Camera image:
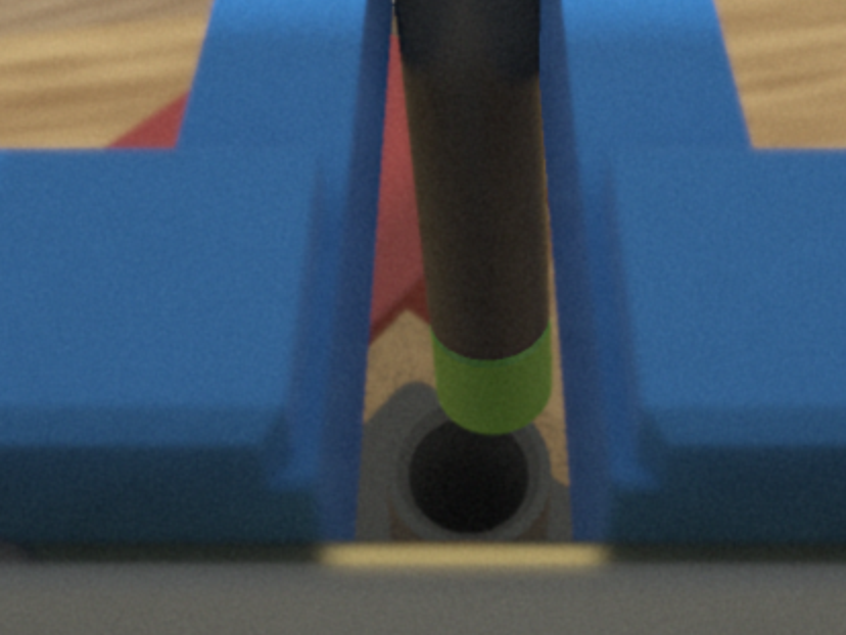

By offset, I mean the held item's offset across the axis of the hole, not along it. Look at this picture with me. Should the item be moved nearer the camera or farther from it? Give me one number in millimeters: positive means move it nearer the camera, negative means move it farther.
-3 mm
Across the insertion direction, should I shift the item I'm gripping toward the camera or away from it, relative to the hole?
I should shift it away from the camera.
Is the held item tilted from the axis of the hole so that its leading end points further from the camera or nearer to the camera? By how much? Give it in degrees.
nearer, 4°
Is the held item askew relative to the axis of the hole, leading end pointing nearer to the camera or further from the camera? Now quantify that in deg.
nearer, 4°
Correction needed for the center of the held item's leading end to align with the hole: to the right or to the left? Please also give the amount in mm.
left, 3 mm
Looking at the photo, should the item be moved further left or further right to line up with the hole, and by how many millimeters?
Further left, 3 mm
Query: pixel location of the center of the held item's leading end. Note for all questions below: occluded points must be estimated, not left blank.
(494, 388)
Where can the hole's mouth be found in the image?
(468, 467)
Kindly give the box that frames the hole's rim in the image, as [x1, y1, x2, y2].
[408, 411, 529, 528]
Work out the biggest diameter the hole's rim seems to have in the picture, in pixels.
121 px
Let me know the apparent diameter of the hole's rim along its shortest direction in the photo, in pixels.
116 px
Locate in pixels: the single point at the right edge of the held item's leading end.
(543, 387)
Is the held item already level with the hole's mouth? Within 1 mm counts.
no
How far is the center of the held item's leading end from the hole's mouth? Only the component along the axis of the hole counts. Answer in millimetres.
19 mm
